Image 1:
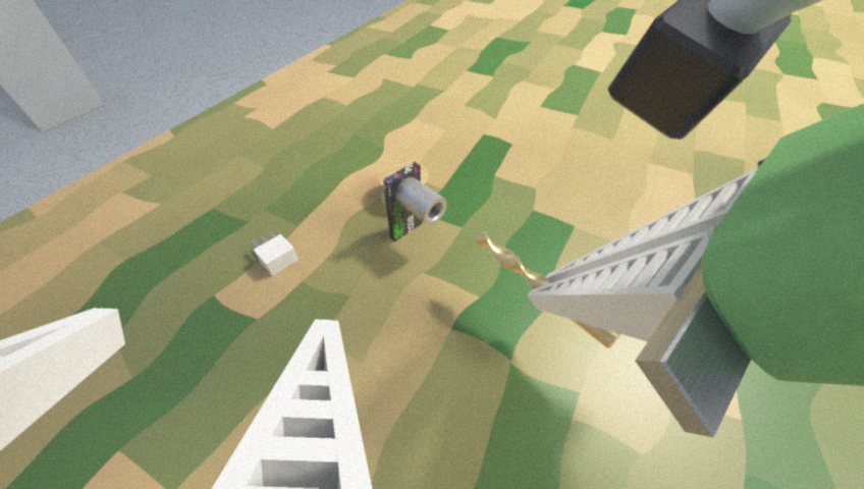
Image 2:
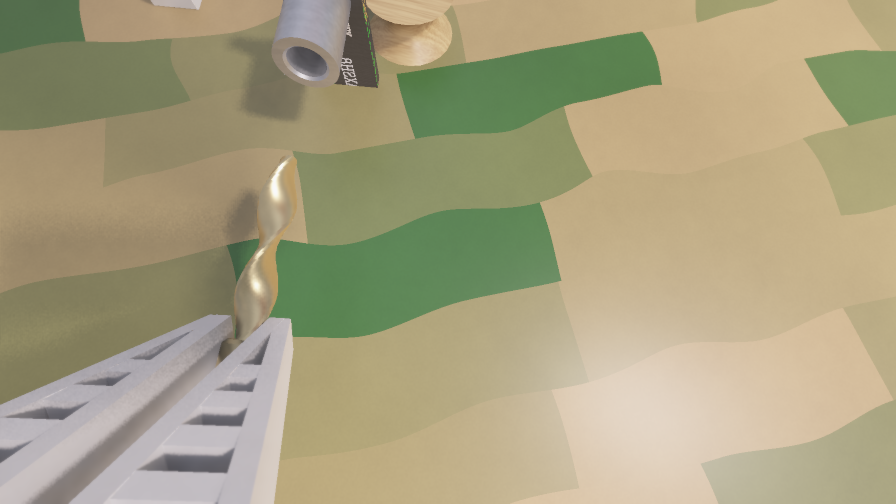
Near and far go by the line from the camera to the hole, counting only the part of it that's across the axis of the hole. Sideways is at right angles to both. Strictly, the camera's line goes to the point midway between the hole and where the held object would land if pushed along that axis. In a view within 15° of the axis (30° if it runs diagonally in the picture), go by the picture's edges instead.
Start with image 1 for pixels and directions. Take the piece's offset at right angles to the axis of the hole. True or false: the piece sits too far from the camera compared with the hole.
False

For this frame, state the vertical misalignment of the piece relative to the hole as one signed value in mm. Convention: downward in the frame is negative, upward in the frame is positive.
+2.2 mm

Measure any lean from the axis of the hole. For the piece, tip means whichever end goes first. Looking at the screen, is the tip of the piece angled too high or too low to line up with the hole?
Too high
